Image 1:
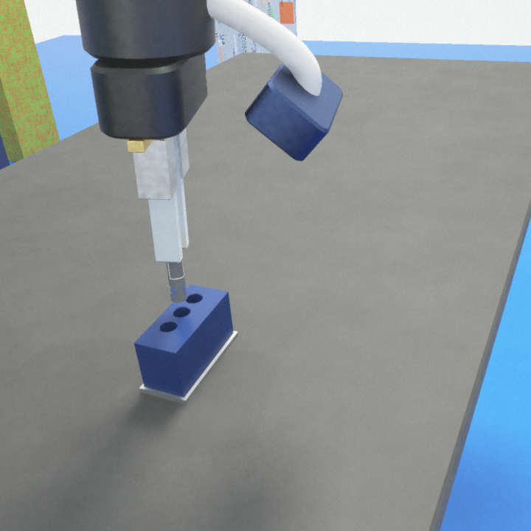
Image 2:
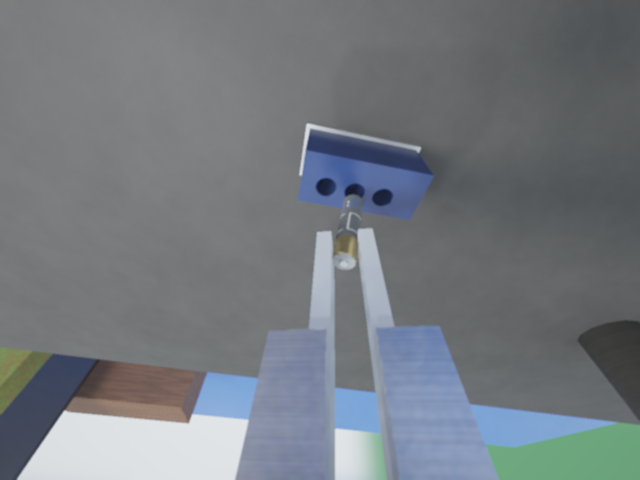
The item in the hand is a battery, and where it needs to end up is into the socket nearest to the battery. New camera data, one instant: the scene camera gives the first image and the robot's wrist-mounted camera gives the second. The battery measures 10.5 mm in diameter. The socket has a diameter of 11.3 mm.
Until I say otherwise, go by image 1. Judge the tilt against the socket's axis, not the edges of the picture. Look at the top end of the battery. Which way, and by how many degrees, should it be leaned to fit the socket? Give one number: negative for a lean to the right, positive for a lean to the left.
+3°
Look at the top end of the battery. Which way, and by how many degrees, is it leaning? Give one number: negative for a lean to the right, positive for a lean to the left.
-3°
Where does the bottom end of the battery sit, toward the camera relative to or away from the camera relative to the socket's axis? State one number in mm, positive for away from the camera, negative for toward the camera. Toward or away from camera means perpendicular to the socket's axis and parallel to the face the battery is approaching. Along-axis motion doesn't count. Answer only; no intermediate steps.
+1.5
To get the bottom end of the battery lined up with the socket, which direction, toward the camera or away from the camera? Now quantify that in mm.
1.5 mm toward
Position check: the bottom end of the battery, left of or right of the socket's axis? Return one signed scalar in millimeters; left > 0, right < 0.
+0.1
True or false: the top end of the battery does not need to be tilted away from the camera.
True
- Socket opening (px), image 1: [181, 311]
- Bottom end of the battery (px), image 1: [179, 299]
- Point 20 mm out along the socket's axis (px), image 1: [176, 286]
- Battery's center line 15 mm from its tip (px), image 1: [176, 278]
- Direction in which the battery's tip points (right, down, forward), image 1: [0.06, 0.92, 0.38]
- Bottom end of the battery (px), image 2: [353, 202]
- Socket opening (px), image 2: [354, 193]
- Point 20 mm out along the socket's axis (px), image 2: [357, 213]
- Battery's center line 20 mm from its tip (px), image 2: [349, 225]
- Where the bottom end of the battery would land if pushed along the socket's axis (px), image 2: [352, 194]
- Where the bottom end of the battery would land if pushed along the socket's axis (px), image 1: [181, 310]
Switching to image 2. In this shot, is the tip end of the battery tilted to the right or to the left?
It's tilted to the right.
